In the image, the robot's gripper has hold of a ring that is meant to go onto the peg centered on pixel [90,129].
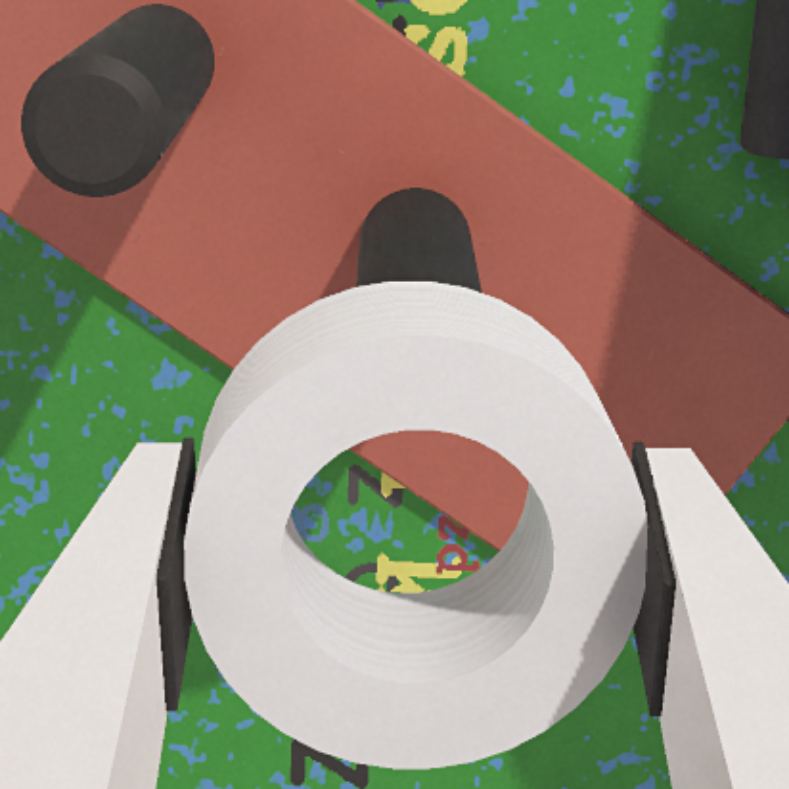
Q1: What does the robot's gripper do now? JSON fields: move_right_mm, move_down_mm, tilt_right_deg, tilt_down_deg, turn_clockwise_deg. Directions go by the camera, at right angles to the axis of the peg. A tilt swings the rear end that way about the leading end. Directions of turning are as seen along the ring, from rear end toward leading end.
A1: {"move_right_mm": -34.5, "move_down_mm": -21.8, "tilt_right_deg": -3, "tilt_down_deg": 0, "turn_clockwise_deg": 0}

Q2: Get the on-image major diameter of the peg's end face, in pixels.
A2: 112

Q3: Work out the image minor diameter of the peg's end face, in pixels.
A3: 106

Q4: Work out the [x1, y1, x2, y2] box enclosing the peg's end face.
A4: [35, 74, 145, 183]

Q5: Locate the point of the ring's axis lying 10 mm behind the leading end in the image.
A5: [413, 530]

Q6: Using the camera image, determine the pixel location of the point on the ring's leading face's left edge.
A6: [198, 482]

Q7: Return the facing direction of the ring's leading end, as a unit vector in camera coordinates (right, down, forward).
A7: [-0.03, -0.21, 0.98]

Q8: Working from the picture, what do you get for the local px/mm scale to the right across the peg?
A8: 9.1

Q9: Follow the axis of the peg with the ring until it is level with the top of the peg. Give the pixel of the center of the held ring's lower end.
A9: [402, 320]
